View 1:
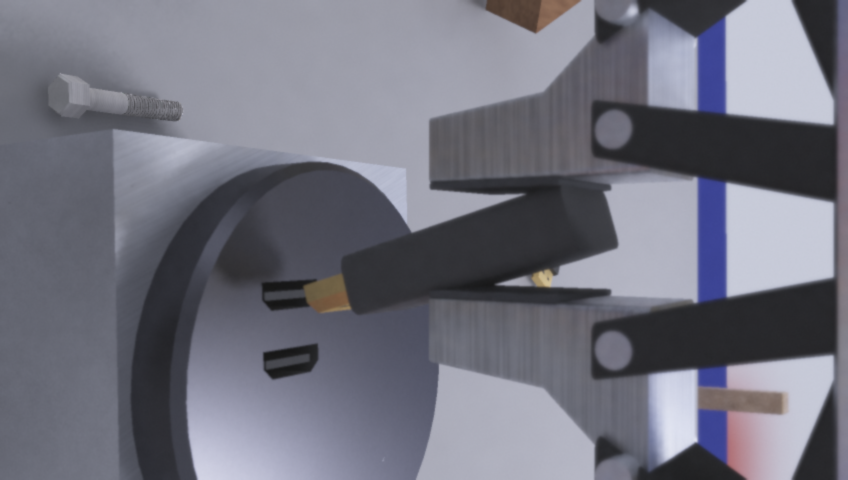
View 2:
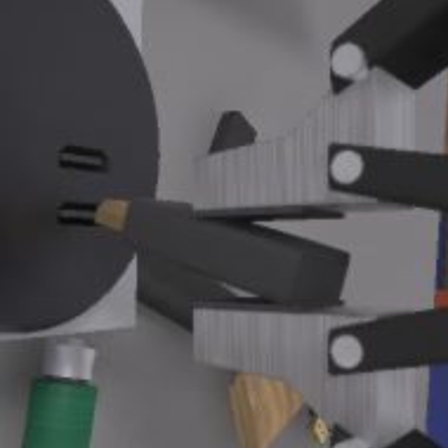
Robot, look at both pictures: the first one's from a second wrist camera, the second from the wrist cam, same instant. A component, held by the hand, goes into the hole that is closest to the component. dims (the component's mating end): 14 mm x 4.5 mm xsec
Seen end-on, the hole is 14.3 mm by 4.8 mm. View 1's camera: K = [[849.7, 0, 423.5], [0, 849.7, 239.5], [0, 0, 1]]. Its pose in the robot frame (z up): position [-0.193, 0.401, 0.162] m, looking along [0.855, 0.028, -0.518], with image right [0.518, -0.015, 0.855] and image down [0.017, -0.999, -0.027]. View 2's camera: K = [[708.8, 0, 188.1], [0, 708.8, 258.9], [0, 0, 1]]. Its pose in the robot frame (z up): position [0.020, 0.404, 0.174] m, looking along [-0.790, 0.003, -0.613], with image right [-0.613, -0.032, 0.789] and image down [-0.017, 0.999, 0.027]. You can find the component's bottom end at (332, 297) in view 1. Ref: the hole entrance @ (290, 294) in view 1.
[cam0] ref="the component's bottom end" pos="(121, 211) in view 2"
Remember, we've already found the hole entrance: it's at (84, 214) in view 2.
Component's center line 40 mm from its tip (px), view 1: (554, 228)
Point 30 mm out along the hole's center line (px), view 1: (444, 296)
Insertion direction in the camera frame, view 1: [-0.85, 0.03, 0.52]
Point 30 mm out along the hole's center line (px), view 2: (200, 212)
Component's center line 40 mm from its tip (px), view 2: (291, 268)
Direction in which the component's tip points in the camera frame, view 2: [-0.76, -0.27, 0.59]
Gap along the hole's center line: 9.6 mm
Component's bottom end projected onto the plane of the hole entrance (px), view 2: (87, 212)
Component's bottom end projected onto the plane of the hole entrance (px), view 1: (287, 297)
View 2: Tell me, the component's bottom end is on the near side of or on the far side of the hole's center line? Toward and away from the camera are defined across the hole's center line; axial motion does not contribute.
Far side
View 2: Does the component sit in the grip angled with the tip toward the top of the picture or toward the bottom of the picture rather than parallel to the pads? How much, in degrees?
Up, 16°
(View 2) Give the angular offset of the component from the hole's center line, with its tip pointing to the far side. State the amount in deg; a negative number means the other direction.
1
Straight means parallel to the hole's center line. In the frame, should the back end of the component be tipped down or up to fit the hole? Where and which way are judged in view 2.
up
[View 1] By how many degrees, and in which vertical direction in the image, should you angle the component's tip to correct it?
14° up
